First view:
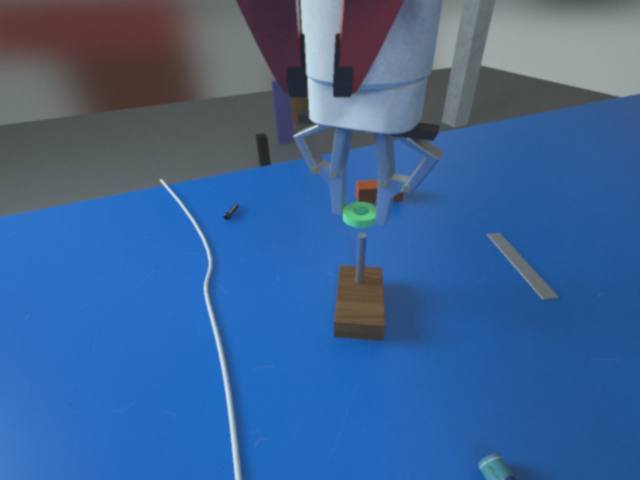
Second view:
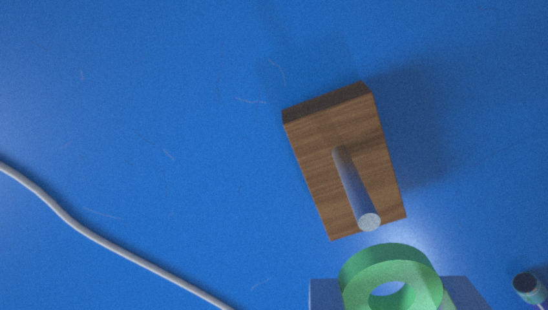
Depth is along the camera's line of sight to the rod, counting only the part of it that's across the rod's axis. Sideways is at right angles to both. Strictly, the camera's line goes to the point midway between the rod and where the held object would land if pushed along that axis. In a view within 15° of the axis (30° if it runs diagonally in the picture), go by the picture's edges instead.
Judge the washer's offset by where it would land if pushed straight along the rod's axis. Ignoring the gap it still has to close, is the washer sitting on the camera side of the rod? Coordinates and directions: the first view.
Yes
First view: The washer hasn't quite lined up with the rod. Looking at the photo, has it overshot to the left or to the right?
It has overshot to the left.
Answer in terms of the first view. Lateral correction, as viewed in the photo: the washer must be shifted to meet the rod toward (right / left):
Right
